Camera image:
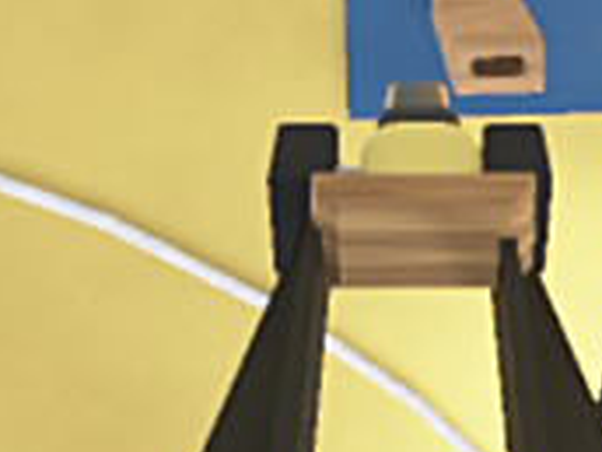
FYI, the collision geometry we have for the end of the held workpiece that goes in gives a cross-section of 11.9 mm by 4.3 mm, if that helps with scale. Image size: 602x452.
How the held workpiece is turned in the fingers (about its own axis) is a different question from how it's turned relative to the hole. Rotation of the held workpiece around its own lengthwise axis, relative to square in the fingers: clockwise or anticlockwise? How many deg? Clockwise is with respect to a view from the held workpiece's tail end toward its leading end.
0.0°
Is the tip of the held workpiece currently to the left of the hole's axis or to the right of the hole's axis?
Left
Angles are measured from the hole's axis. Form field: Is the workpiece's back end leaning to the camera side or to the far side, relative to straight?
The back end leans 6.9° to the camera side.
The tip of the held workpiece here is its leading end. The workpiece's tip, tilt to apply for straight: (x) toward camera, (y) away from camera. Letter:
x
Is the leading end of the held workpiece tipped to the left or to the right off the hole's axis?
Right
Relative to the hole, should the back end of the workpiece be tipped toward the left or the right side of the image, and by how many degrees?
Toward the right side, 1.6 degrees
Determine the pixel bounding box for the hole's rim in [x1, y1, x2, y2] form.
[471, 57, 527, 78]
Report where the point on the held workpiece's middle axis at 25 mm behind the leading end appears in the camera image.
x=418, y=126
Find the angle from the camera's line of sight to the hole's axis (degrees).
21.0°
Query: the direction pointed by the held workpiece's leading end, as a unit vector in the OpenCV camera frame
[0.00, -0.30, 0.95]
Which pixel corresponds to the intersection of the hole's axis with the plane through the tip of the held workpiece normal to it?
x=507, y=85
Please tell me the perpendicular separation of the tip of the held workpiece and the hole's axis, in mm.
18.4 mm
